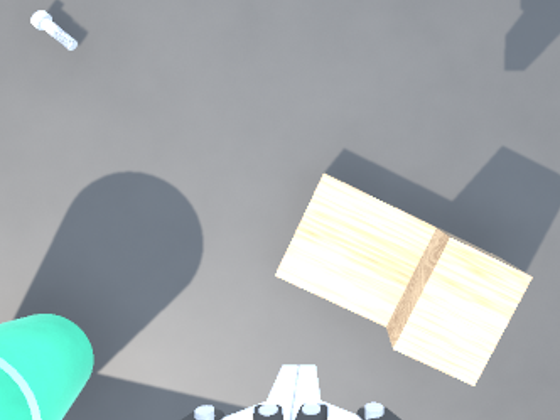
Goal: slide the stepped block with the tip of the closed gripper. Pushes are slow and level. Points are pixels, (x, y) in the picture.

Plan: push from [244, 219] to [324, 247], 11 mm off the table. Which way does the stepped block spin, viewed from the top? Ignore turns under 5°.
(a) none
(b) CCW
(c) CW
a
